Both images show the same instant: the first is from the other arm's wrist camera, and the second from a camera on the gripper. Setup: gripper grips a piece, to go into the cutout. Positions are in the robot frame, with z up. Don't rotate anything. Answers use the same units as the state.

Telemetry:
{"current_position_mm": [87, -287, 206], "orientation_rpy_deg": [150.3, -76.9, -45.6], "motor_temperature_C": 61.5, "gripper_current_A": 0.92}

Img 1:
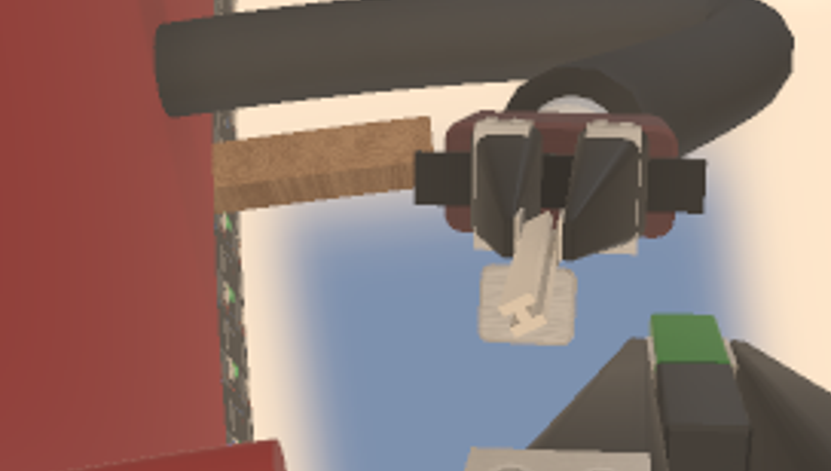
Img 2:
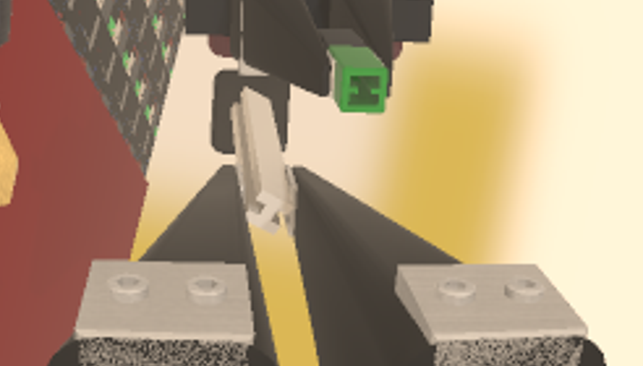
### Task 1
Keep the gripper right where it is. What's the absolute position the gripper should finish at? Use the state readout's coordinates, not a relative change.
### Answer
[87, -287, 206]
